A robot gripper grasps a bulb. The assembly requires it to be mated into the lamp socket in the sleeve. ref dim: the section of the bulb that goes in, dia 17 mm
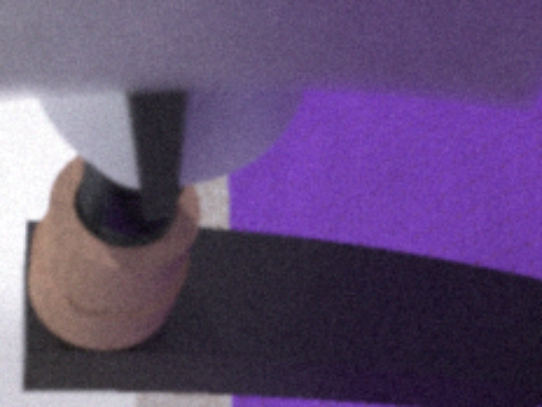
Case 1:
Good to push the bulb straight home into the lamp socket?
Yes. It's lined up and straight, so push it straight in.
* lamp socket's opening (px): [125, 204]
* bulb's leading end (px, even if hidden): [127, 199]
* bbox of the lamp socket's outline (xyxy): [74, 163, 176, 248]
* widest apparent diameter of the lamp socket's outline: 104 px
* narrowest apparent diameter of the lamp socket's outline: 83 px
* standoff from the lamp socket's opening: 1.2 mm
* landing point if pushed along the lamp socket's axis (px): [126, 203]
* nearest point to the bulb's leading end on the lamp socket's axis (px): [126, 201]
